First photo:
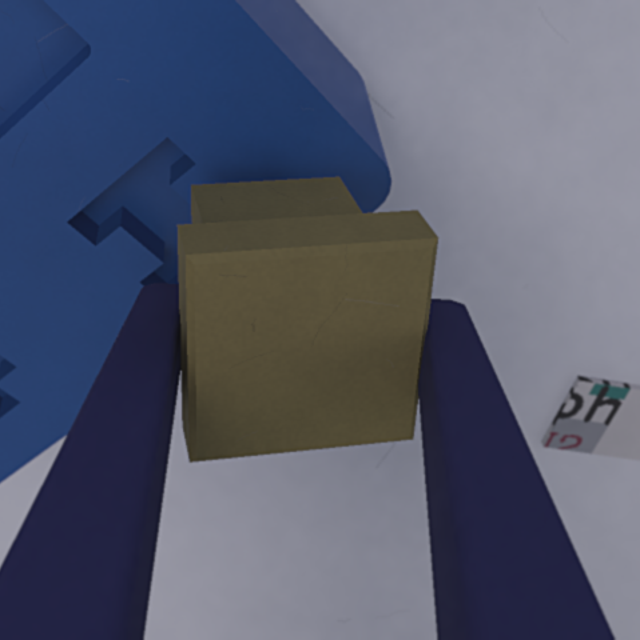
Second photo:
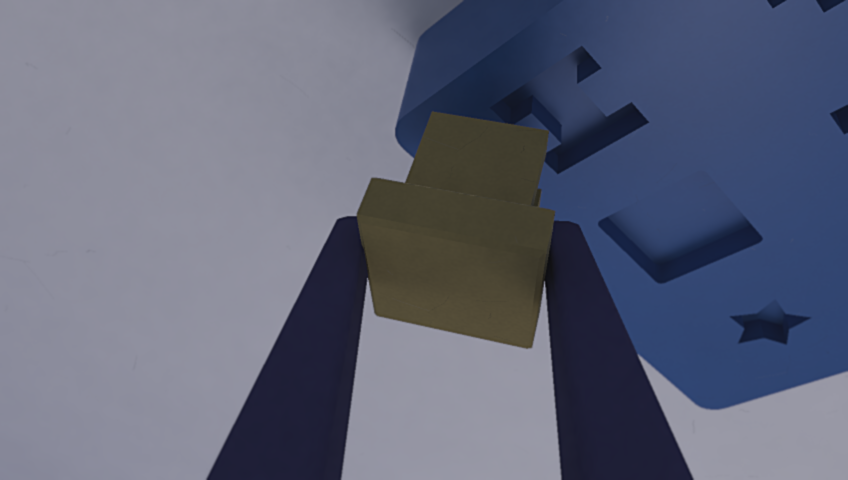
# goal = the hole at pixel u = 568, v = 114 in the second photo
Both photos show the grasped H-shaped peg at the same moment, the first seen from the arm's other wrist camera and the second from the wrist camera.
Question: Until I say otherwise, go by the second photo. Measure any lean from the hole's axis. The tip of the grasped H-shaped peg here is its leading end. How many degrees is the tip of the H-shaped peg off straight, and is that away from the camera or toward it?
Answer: 7°, toward the camera
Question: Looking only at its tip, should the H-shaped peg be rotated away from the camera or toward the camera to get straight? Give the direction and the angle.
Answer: Away from the camera, 7°
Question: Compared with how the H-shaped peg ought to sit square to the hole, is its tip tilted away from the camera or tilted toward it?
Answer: Toward it
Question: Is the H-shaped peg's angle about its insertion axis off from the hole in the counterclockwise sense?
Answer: No.
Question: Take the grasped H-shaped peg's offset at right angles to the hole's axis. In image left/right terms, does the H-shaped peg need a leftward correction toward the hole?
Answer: No
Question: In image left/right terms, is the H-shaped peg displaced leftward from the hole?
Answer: Yes
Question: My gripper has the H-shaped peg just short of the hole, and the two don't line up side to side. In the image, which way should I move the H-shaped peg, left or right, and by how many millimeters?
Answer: Right, 16.9 mm
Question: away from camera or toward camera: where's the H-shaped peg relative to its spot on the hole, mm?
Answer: away from camera, 3.5 mm
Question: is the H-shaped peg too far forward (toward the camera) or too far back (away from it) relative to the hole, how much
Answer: too far back, 3.5 mm
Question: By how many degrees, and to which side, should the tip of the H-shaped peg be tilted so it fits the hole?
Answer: 8° to the left
